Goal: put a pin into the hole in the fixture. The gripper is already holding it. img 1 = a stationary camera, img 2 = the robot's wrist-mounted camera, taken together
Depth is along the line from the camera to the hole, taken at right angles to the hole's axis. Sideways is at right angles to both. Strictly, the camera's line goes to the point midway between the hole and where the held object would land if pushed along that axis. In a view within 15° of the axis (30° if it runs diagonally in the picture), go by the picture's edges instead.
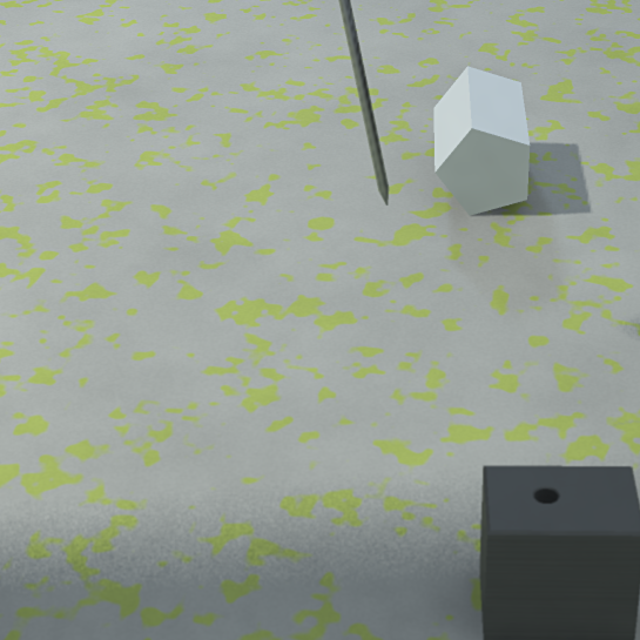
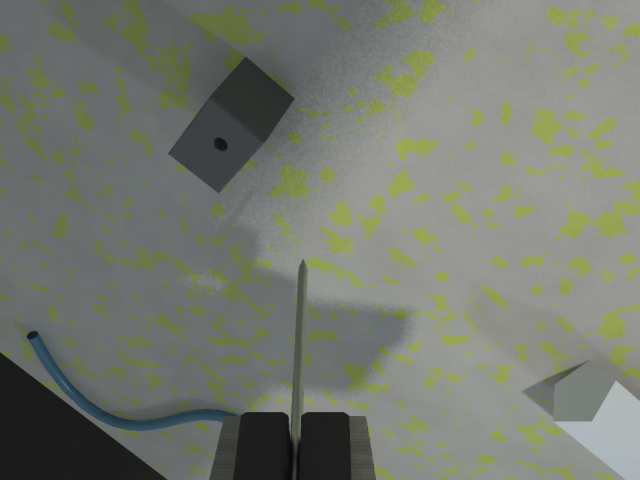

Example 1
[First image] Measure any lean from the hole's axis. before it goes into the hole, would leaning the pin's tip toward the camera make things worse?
yes
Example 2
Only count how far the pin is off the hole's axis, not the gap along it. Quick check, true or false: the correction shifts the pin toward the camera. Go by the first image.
True
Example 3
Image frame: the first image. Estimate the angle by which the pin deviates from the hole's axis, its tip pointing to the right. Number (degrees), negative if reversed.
12
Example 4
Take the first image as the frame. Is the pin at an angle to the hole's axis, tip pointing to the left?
no
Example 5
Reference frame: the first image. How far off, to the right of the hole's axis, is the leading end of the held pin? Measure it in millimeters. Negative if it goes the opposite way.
-29
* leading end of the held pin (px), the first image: (387, 205)
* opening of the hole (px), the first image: (546, 495)
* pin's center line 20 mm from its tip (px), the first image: (363, 93)
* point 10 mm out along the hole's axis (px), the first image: (549, 448)
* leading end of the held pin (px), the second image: (303, 259)
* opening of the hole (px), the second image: (220, 144)
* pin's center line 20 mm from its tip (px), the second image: (300, 334)
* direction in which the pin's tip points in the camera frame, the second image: [0.00, -0.65, 0.76]
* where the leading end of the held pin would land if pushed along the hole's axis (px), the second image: (355, 150)
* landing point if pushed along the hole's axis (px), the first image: (388, 402)
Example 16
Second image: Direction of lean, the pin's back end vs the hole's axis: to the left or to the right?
right
